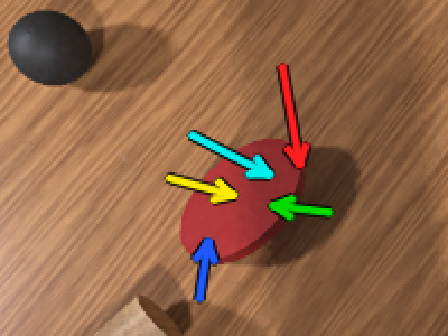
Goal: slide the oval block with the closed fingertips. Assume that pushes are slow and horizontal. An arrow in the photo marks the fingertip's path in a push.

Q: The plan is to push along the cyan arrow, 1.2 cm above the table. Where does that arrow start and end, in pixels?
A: From [192, 135] to [269, 174]

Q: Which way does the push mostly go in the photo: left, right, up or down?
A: right

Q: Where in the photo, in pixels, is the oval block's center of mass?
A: [245, 201]

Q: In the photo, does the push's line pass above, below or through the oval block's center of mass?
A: Above it

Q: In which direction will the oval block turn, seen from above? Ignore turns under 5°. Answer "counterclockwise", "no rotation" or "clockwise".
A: clockwise
